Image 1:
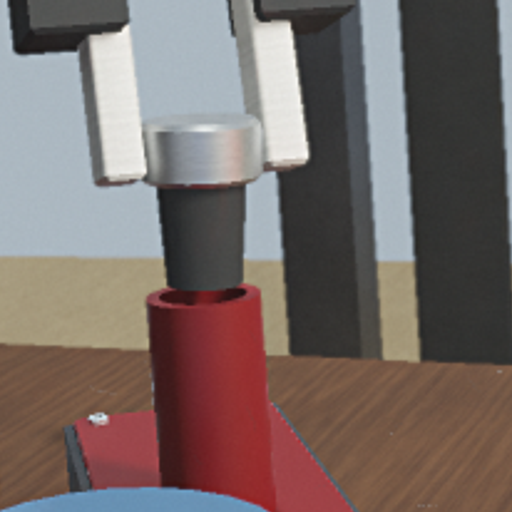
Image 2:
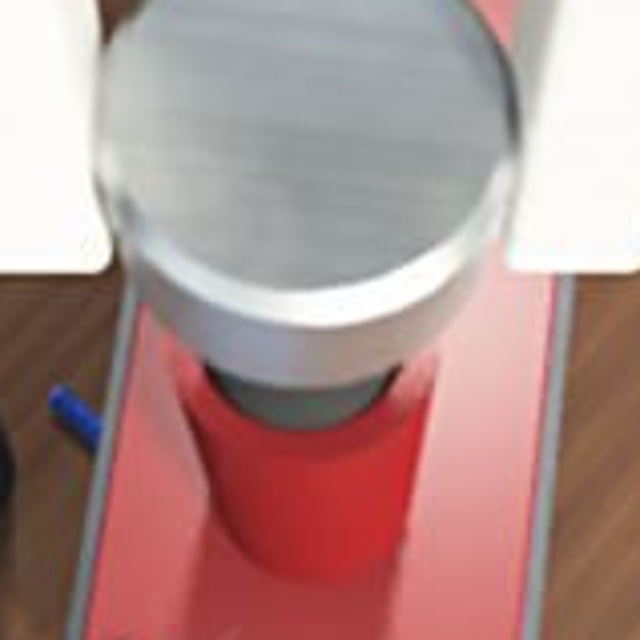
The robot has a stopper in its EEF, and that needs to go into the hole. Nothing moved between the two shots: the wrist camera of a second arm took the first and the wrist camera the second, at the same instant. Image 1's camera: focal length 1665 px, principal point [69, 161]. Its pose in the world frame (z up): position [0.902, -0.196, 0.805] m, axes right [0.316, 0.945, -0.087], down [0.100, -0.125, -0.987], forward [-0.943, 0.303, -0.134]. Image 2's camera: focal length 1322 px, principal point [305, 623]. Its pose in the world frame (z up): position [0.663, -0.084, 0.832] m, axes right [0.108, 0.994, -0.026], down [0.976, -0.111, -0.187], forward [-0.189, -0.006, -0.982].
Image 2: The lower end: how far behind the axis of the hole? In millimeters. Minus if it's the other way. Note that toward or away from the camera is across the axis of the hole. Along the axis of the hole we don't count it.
-1.9

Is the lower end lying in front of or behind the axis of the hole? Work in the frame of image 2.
in front

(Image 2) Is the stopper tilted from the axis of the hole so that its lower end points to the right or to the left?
left

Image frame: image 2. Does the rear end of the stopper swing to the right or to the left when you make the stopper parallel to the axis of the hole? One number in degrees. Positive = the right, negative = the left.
-2
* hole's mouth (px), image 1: [202, 294]
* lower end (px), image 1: [204, 282]
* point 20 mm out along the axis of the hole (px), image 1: [194, 188]
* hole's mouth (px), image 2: [302, 329]
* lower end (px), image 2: [301, 339]
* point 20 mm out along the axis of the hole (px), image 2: [293, 197]
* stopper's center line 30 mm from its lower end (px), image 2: [307, 111]
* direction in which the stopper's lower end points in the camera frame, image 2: [-0.01, 0.18, 0.98]
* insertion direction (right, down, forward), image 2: [0.03, 0.19, 0.98]
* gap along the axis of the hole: 2.6 mm
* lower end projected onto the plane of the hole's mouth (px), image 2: [302, 353]
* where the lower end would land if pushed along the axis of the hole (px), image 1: [205, 296]

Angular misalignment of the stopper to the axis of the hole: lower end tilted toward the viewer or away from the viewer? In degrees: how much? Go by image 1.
0°
